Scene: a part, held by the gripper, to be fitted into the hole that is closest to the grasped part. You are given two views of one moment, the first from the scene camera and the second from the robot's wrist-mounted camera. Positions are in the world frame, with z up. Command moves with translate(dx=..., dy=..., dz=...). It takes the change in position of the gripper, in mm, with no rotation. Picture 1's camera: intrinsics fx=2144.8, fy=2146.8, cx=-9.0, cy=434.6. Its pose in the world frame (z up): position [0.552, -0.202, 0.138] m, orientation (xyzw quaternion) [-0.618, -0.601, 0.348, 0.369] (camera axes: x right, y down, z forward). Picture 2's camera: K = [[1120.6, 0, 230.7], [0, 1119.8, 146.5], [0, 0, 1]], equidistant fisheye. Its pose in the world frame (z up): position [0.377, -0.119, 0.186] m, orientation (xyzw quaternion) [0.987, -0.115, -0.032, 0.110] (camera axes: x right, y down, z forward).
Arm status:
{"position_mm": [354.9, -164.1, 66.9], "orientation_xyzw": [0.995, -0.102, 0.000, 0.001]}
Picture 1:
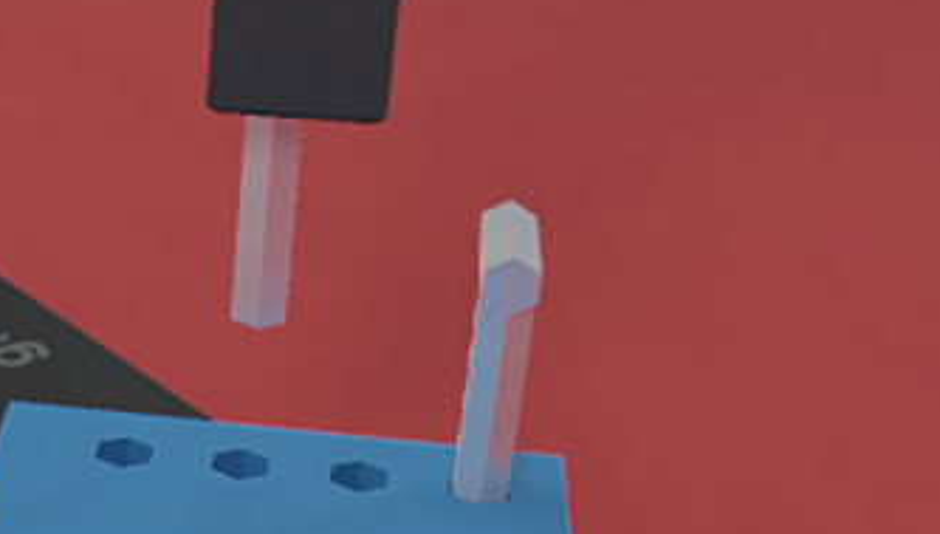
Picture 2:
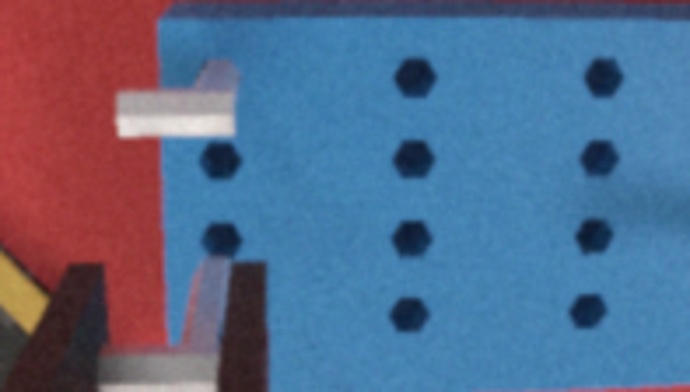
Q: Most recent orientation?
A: [0.995, -0.102, 0.000, 0.001]

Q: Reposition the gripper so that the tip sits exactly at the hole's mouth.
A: translate(dx=-0.2, dy=-0.6, dz=-17.2)

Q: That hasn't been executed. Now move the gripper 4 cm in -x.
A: translate(dx=-40.0, dy=0.0, dz=0.0)
